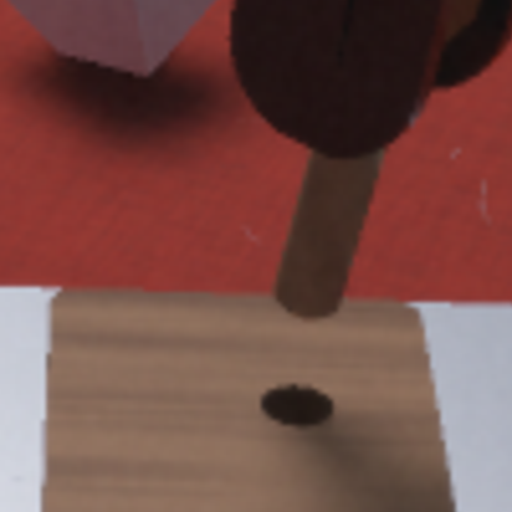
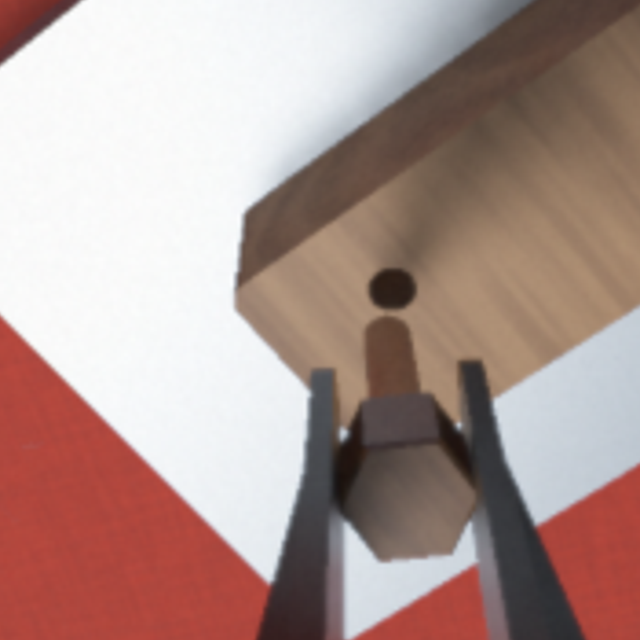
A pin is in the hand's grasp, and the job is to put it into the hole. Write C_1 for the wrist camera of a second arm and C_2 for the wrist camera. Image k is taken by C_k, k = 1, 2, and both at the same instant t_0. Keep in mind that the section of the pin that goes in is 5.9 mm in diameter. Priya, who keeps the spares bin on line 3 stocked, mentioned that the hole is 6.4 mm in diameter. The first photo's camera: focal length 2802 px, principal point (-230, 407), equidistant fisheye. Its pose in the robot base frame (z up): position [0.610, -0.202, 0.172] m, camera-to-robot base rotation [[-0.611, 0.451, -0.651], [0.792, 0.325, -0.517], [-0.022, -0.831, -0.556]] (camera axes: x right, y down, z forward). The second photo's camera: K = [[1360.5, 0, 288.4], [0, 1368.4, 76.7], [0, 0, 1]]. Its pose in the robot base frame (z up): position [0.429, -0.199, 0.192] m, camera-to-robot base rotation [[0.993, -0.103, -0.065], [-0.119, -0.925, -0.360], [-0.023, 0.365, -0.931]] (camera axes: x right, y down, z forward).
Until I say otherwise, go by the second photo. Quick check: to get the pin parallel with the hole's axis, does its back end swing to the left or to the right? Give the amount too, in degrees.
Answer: 1° left
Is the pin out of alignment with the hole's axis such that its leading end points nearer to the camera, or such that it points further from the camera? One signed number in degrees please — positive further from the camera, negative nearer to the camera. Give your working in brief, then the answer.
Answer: If it were straight, the pin would be seen about 32° from end-on
It's seen about 22° from end-on
Its back end leans 32 - 22 = 10° nearer to the camera, so its leading end points further from the camera
Answer: 10
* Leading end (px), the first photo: (304, 302)
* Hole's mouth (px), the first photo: (297, 405)
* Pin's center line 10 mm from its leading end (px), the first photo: (331, 208)
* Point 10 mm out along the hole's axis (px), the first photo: (306, 306)
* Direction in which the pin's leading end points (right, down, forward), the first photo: [-0.11, 0.75, 0.66]
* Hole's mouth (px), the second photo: (392, 289)
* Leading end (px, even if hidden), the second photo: (387, 336)
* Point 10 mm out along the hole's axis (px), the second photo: (396, 331)
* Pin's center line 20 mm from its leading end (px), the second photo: (396, 406)
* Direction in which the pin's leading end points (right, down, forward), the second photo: [0.02, -0.19, 0.98]
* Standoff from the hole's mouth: 9.5 mm
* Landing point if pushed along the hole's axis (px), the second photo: (383, 295)
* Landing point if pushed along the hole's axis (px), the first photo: (295, 396)
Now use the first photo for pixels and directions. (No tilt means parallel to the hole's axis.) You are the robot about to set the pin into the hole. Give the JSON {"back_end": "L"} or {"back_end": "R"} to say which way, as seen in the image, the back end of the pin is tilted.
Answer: {"back_end": "R"}
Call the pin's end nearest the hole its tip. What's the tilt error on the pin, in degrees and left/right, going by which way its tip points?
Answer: 9° left
